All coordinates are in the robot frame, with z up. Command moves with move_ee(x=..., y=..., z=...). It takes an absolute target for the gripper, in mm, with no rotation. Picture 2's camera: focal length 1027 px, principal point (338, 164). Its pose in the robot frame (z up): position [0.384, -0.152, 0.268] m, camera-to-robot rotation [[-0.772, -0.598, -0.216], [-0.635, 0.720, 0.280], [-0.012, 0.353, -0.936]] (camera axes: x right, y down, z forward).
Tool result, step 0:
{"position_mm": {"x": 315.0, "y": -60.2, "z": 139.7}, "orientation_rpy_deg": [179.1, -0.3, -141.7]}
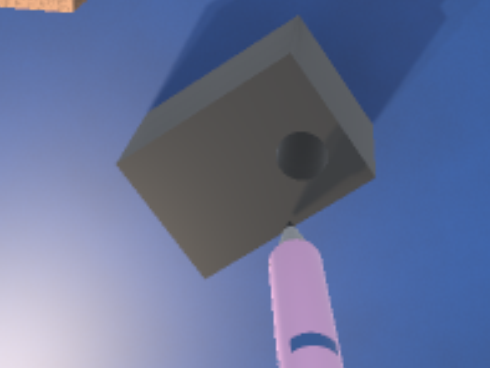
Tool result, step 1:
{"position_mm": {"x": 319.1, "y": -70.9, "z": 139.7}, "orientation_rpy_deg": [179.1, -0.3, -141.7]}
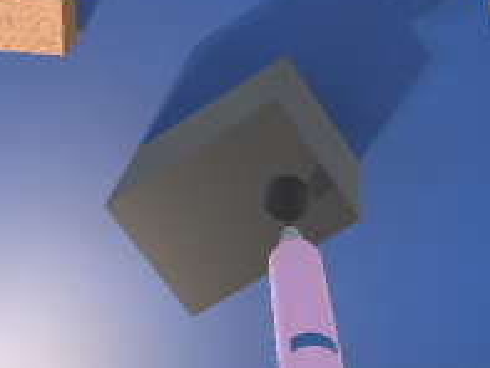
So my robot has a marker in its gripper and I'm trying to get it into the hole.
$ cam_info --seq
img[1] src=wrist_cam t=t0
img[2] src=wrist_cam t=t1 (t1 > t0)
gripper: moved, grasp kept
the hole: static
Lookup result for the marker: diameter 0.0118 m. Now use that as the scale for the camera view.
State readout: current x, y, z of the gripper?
{"x": 319.1, "y": -70.9, "z": 139.7}

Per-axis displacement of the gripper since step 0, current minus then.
{"x": 4.1, "y": -10.7, "z": 0.0}
